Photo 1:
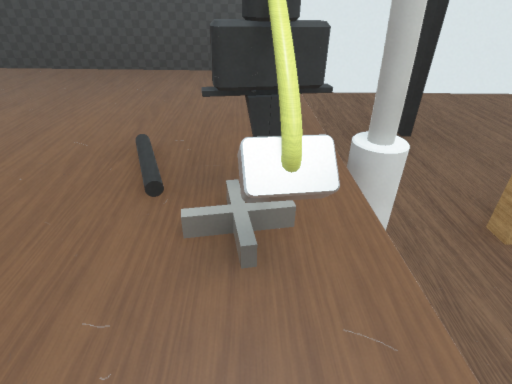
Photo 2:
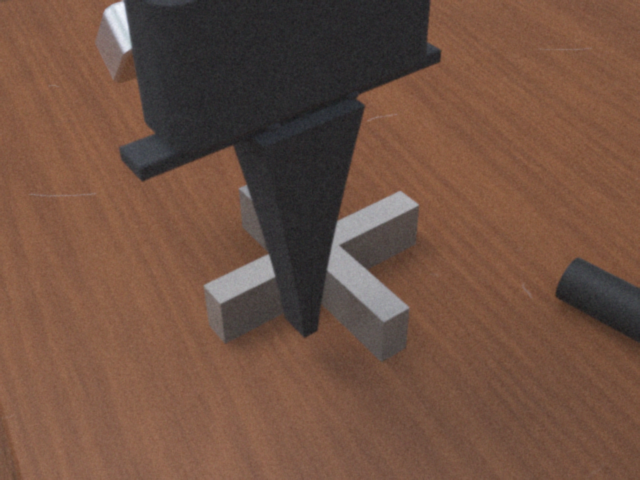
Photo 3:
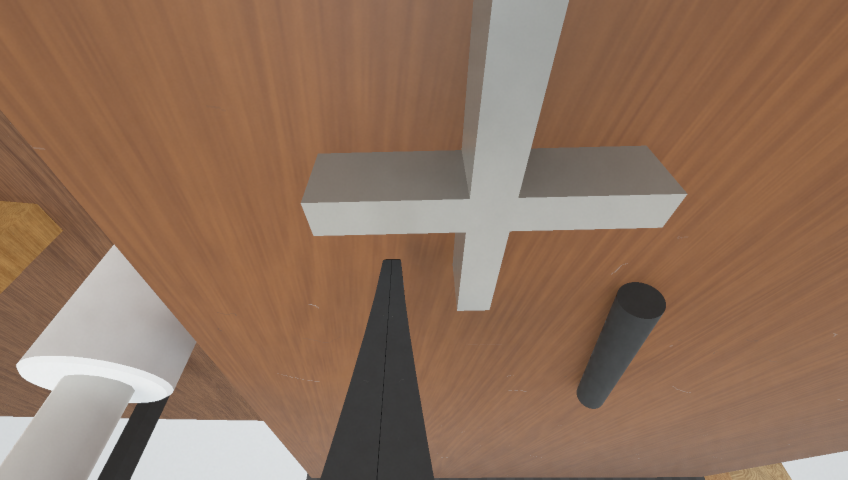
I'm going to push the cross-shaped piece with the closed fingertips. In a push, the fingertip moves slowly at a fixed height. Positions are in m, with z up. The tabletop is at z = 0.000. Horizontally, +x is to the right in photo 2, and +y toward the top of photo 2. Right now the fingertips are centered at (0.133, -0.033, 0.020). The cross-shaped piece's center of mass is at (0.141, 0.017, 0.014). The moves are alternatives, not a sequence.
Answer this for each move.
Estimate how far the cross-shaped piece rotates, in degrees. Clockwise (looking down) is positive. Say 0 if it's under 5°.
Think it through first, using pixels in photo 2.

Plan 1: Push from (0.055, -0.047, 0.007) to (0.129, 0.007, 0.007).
Center of mass: (317, 263)
Path: (126, 372) to (294, 287)
Looking along the push, its line passes 0.001 m right of the center of mass.
That leaves almost no lever to turn it.
Answer: 0

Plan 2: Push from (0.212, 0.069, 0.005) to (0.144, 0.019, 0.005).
Center of mass: (317, 263)
Path: (446, 209) to (324, 272)
The line of the push goes through the center of mass.
That leaves almost no lever to turn it.
Answer: 0
